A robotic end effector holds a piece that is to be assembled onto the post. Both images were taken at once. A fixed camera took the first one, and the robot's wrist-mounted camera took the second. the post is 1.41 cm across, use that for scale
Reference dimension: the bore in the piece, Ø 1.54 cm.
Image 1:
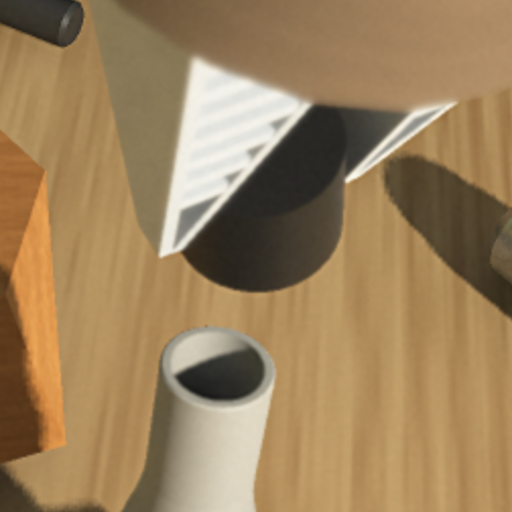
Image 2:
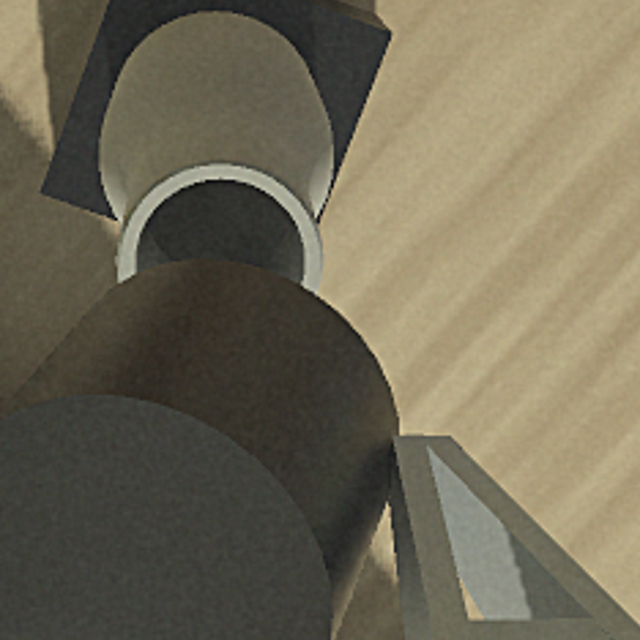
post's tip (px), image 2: (220, 262)
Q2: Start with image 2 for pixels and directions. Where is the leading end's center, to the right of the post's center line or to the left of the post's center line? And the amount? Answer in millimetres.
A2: 0.1 mm right
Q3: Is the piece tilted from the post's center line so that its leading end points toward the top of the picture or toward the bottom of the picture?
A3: up
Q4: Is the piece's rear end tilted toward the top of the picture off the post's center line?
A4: no
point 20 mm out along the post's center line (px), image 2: (223, 350)
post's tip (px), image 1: (217, 366)
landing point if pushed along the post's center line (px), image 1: (229, 377)
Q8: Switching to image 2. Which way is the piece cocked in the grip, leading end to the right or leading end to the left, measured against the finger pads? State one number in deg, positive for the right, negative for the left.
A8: 17
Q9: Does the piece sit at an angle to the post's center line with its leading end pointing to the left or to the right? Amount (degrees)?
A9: 17° right
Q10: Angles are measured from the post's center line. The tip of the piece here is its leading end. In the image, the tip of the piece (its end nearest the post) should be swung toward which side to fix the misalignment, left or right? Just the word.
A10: left
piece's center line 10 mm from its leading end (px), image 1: (256, 170)
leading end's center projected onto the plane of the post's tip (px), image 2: (222, 292)
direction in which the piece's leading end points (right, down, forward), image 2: [0.28, -0.31, 0.91]
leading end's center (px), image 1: (257, 219)
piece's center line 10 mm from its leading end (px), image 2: (168, 517)
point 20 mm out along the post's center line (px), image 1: (239, 244)
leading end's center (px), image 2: (226, 420)
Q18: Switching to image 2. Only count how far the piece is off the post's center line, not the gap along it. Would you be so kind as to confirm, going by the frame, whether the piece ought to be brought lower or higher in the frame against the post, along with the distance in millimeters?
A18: Higher, 2.2 mm
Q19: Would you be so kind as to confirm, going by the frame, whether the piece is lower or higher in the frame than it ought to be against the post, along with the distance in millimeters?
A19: Lower, 2.2 mm
